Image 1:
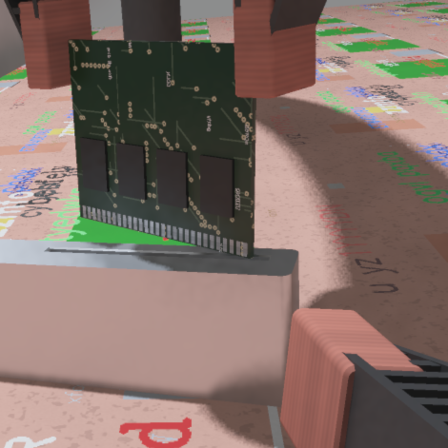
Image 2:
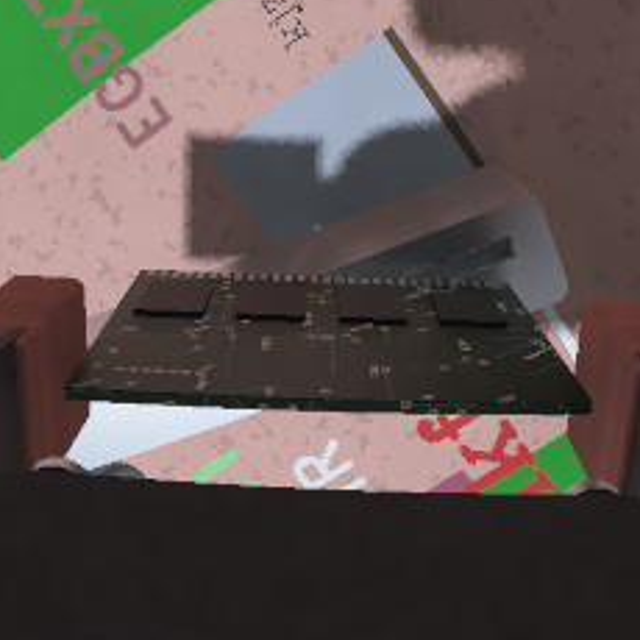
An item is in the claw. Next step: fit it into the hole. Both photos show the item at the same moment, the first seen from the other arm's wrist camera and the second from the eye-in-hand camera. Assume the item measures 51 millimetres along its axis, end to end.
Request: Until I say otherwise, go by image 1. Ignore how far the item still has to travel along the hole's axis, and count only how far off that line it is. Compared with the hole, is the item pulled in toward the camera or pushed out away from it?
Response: Pushed out
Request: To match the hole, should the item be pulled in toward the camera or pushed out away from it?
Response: Pulled in
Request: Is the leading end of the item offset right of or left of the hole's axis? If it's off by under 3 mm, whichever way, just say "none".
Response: none
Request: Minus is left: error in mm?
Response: 2 mm
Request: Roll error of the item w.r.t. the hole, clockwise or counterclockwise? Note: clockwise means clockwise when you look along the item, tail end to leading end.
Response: Clockwise
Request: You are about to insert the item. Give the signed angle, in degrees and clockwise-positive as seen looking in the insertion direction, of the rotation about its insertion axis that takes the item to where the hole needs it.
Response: -24°
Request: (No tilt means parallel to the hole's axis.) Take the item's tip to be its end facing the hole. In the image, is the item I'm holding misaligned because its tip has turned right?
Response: No
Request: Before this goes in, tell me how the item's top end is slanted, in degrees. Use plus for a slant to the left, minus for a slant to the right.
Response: -2°
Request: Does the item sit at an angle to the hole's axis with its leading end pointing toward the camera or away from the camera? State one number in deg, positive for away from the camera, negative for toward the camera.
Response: 1
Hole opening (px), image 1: [152, 253]
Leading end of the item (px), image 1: [159, 235]
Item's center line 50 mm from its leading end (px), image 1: [153, 46]
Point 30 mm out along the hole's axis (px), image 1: [144, 142]
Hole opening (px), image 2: [339, 311]
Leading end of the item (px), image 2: [324, 280]
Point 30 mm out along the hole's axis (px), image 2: [337, 379]
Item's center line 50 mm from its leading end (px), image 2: [330, 401]
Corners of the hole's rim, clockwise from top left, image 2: [169, 364], [509, 238], [515, 255], [176, 380]
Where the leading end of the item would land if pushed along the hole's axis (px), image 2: [325, 275]
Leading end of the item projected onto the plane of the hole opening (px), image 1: [159, 245]
